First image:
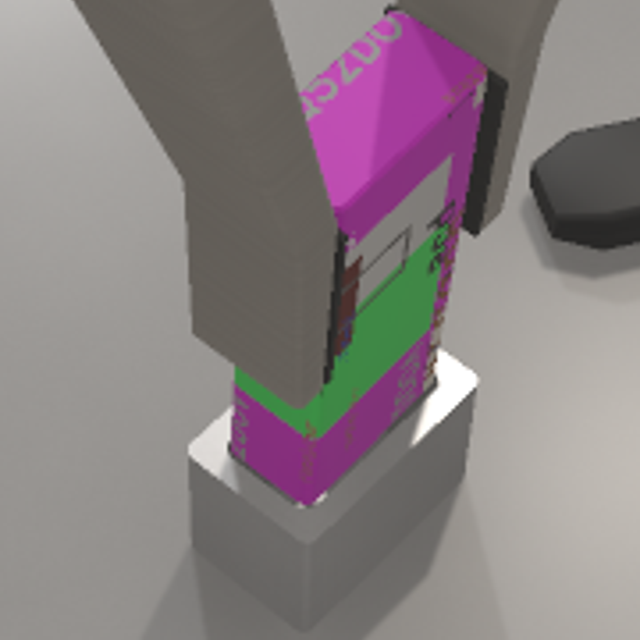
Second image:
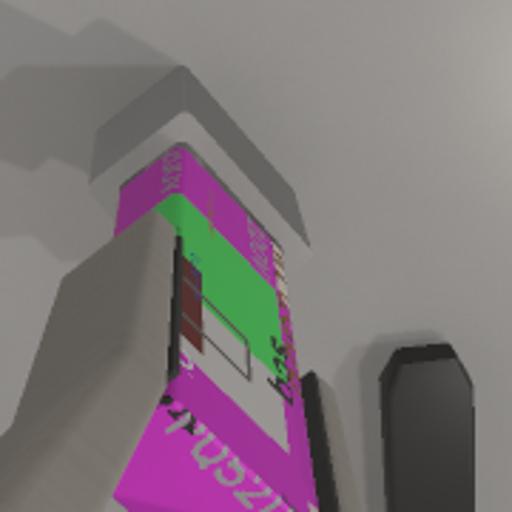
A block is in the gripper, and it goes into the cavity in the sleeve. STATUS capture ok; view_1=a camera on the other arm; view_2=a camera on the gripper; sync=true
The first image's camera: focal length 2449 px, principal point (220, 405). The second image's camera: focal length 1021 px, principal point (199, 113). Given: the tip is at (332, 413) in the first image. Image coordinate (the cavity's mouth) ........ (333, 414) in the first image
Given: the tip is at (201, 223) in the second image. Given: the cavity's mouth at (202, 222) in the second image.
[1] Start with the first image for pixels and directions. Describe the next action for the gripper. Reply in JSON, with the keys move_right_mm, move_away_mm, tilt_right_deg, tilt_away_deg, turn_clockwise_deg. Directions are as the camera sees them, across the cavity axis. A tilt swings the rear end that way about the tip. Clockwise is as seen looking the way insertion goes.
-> {"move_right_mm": 0.1, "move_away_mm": 0.1, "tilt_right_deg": -2, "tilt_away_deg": 2, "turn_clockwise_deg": 2}
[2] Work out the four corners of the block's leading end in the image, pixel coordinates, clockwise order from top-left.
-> (230, 449), (357, 324), (433, 378), (307, 506)
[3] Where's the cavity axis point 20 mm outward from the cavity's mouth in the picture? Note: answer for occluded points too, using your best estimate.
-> (339, 310)
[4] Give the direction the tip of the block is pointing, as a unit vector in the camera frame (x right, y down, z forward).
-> [-0.02, 0.53, 0.85]
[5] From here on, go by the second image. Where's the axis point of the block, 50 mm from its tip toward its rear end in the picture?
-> (202, 467)
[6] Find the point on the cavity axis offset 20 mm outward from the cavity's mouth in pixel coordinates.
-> (208, 295)
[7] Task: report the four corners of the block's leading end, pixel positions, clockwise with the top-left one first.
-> (119, 192), (179, 145), (280, 253), (222, 295)
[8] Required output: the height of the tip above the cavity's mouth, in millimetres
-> 0.5 mm
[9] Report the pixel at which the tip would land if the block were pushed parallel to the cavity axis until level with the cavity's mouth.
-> (201, 221)
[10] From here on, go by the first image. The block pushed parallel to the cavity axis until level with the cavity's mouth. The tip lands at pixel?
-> (332, 415)
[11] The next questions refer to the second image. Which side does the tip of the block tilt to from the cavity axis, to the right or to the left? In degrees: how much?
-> right, 2.4°
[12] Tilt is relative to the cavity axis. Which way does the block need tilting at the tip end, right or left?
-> Left
